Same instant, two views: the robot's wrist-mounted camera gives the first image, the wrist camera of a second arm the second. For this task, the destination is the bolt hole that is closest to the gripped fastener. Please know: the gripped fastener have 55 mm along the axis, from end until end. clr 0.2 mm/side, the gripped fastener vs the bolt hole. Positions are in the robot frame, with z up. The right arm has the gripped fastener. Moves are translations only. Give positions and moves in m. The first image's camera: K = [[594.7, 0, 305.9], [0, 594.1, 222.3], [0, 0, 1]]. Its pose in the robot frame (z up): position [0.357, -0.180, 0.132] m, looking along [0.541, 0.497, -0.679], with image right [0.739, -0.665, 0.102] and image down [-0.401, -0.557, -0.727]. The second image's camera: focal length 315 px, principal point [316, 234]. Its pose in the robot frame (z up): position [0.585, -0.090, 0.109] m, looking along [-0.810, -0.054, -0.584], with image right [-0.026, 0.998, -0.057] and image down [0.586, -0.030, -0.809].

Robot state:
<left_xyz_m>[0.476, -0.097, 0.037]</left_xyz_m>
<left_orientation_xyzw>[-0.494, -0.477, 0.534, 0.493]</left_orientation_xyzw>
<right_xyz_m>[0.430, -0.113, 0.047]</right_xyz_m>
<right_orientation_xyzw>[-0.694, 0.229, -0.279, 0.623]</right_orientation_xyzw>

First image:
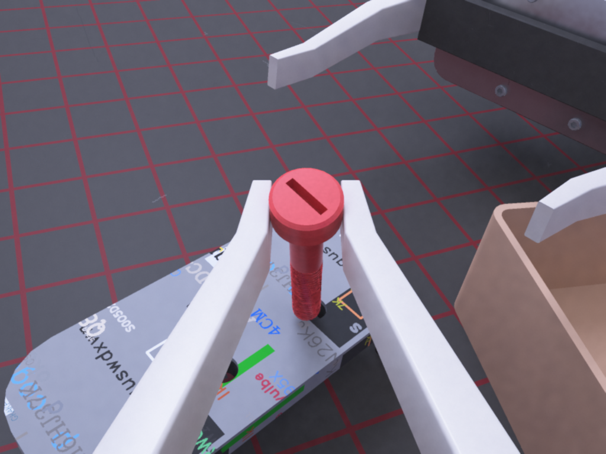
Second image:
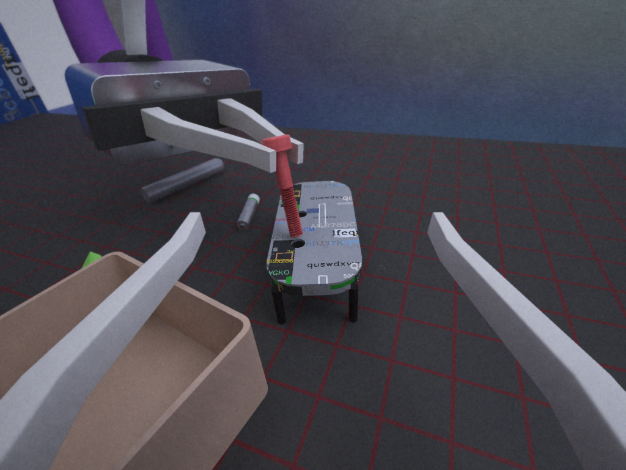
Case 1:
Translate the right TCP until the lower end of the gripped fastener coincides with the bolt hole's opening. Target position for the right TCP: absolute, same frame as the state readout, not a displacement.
[0.434, -0.112, 0.043]
